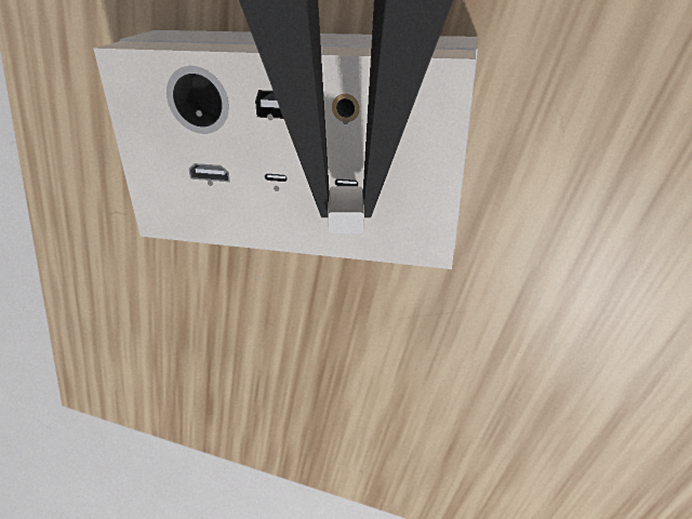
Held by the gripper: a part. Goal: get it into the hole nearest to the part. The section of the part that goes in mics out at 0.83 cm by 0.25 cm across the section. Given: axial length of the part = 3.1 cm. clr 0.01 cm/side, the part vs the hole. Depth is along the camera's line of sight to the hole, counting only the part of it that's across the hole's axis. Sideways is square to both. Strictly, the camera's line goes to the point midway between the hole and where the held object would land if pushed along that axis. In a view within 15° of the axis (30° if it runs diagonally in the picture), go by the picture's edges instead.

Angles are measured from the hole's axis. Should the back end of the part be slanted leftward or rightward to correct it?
It should be slanted leftward.
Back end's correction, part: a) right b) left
b
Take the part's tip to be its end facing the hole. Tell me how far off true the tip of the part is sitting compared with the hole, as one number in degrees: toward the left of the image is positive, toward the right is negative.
8.5°
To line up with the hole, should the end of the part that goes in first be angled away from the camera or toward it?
toward
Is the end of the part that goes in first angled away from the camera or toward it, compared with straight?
away
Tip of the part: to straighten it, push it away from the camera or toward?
Toward
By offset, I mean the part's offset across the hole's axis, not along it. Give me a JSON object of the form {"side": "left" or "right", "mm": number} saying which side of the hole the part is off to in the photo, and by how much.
{"side": "right", "mm": 0.9}
